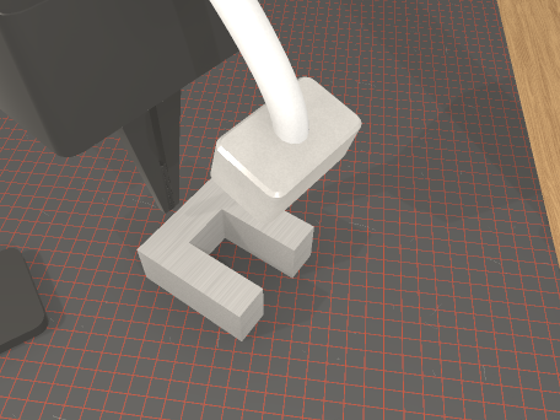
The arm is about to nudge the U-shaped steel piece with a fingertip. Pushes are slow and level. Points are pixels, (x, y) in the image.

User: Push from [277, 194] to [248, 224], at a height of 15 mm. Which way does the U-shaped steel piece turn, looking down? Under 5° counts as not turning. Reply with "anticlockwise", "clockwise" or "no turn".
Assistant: no turn
